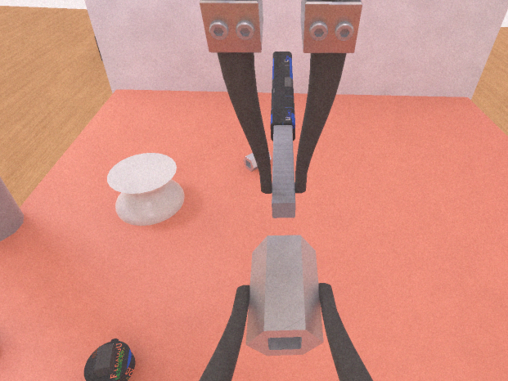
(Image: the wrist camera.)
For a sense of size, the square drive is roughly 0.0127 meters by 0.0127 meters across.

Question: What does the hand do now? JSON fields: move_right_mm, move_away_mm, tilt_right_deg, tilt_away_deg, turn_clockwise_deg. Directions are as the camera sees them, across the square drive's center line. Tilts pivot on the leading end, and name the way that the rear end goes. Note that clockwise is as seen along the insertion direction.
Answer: {"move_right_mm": 0.0, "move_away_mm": 0.0, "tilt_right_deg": 0, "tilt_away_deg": 0, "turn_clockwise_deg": 0}

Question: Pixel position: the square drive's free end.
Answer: (283, 210)

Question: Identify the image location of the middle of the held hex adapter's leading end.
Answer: (284, 250)

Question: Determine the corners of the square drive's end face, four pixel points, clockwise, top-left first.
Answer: (271, 203), (295, 202), (295, 217), (272, 218)

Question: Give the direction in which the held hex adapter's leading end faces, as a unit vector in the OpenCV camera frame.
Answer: [-0.04, -0.68, 0.74]

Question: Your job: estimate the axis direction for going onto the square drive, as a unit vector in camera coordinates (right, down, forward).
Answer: [-0.04, -0.68, 0.74]

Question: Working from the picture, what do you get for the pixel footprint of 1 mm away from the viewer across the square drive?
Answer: 1.2

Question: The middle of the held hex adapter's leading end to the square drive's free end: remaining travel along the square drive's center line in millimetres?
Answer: 24.9 mm

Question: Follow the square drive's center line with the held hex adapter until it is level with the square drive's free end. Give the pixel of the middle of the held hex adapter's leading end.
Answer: (283, 210)

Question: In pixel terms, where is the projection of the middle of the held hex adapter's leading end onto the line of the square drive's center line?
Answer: (284, 250)
